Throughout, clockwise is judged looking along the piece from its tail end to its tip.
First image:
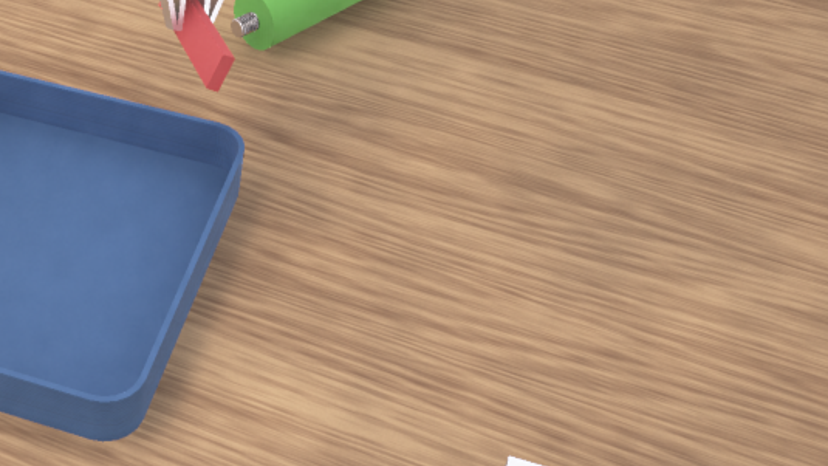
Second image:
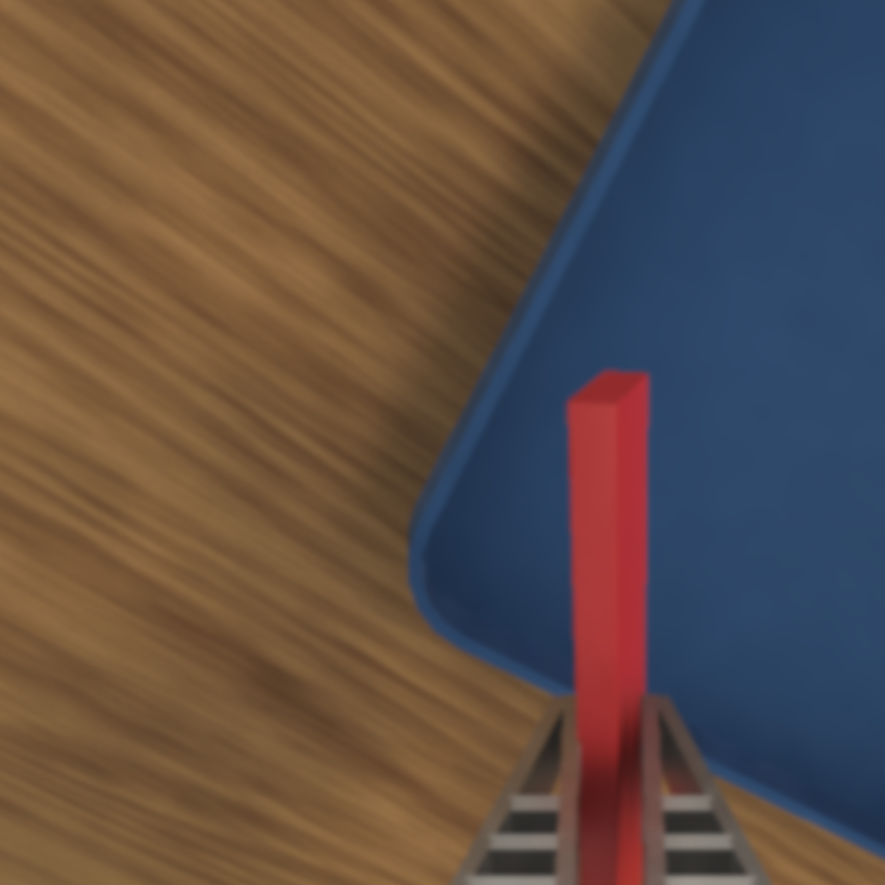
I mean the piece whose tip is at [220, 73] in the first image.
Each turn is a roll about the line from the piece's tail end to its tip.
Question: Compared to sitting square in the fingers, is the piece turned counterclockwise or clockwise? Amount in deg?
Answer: counterclockwise, 15.6°

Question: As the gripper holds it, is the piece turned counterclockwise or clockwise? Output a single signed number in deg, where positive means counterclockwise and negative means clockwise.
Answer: 15.6
